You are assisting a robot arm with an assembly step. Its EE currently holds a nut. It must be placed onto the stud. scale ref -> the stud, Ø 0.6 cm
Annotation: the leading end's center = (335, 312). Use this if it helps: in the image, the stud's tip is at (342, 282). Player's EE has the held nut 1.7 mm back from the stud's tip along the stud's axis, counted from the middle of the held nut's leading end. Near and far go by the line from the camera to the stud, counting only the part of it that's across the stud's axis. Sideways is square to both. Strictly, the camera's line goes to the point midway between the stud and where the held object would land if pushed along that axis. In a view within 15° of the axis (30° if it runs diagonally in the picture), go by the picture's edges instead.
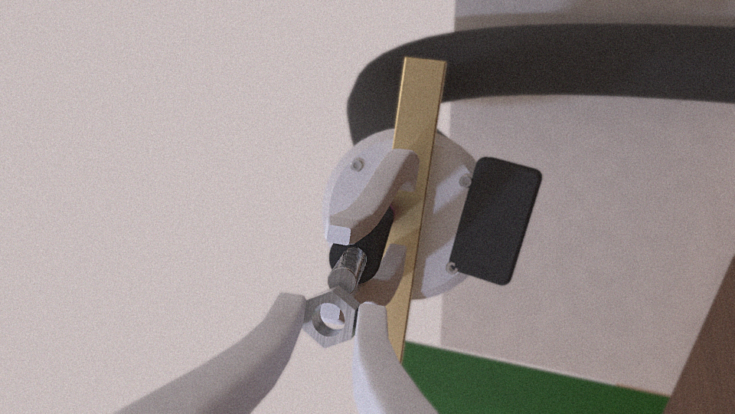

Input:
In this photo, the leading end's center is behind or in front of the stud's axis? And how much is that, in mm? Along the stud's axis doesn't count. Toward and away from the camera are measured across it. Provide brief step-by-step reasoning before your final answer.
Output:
Leading end at (335, 312), stud at (342, 282)
Gap along the axis ≈ 1.7 mm
Pushed straight on, it lands at (337, 310)
Its miss has a component of 27.6 px away from the viewer
Scale that way ≈ 4.96 px/mm
Offset = 27.6 / 4.96 = 5.6 mm
Answer: 5.6 mm behind
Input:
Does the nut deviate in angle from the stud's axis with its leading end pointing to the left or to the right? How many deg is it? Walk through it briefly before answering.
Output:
Leading end at (335, 312)
10 mm back along its center line: (320, 327)
If it were straight, that would be at (328, 329)
The difference has a component of 8.0 px to the left
At about 5.65 px/mm, that's 8.0 / 5.65 = 1.4 mm
Its back end leans asin(1.4 / 10) = 8° that way, so its leading end points to the right
Answer: 8° right
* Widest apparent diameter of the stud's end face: 30 px
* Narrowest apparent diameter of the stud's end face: 28 px
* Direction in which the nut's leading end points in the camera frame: [0.22, -0.08, 0.97]
